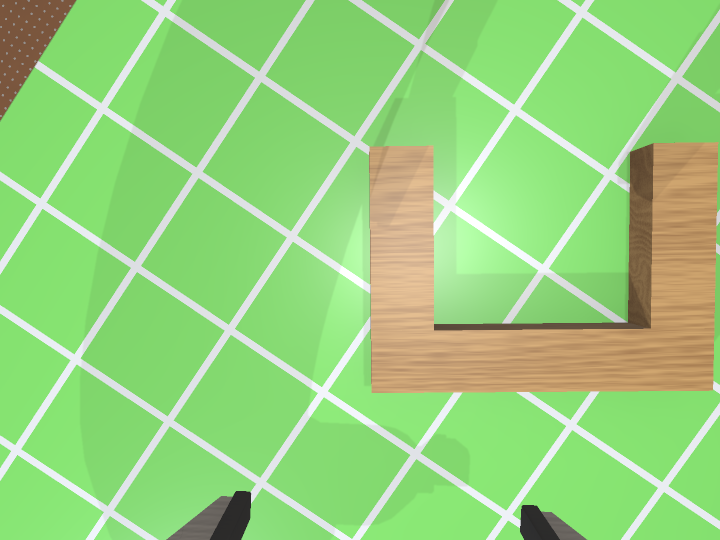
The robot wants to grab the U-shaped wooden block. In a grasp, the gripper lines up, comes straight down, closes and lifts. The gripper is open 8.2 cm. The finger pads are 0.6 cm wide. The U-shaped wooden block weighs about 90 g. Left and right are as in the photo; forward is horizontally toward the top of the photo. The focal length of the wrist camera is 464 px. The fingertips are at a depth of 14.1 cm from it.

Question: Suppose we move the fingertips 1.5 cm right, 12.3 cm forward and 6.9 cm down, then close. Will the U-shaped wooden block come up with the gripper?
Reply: Yes.

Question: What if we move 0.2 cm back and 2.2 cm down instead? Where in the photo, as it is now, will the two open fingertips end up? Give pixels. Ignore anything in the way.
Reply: (266, 477) and (499, 488)

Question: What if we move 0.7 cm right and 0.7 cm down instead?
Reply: (279, 493) and (535, 505)
